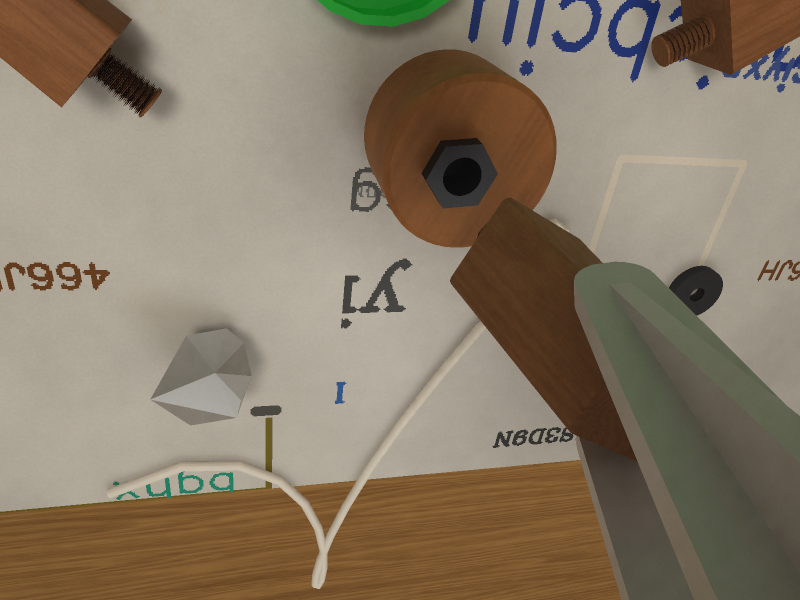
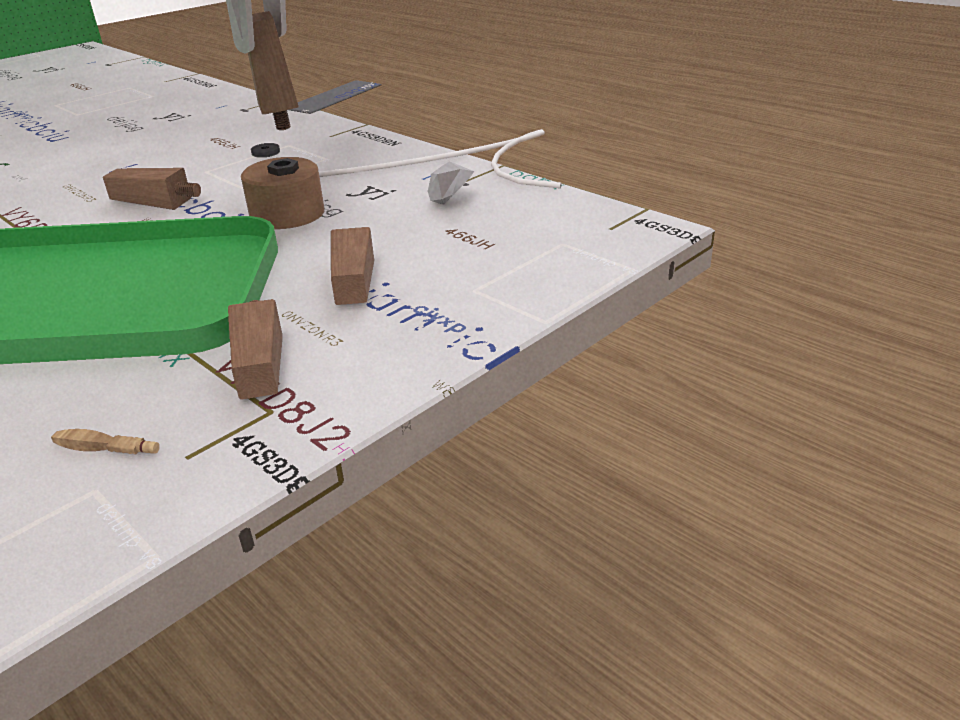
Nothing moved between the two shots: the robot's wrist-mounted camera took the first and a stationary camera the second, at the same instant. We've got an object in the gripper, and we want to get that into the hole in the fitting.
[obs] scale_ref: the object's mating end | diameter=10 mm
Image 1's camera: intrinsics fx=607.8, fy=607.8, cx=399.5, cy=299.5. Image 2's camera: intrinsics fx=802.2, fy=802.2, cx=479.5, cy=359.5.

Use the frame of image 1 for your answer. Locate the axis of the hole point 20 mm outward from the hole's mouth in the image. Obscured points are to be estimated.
[486, 207]
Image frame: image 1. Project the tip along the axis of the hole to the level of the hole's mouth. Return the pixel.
[468, 202]
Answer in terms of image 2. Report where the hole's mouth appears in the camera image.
[282, 163]
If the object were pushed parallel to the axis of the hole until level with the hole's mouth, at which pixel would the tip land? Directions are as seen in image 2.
[289, 159]
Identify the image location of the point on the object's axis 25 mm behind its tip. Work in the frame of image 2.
[274, 90]
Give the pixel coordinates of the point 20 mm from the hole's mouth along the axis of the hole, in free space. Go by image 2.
[277, 134]
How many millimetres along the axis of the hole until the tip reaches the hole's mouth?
22 mm
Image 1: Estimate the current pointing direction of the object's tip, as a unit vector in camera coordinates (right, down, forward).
[-0.19, -0.46, 0.87]
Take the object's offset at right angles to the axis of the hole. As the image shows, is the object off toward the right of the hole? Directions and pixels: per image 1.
Yes
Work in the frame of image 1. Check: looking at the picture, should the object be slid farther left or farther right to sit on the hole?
Farther left
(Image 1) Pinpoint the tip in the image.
[494, 237]
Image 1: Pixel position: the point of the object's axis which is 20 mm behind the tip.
[523, 270]
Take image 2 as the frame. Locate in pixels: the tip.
[283, 127]
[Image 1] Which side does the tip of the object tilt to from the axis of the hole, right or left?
right
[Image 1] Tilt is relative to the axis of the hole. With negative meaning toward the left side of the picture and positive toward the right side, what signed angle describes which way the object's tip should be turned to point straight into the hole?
-1.5°
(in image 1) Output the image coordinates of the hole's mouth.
[462, 177]
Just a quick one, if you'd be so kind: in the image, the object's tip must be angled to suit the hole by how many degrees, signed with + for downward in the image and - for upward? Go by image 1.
-5.6°
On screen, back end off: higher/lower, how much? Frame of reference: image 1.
Higher, 5.6°
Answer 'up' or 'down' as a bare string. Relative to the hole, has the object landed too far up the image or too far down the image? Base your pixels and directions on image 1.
down
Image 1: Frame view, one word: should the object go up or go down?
up
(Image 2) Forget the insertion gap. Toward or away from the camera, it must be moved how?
Toward the camera
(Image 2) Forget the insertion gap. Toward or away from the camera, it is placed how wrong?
Too far away from the camera
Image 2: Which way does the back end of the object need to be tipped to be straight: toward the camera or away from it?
The back end needs to be tipped away from the camera.
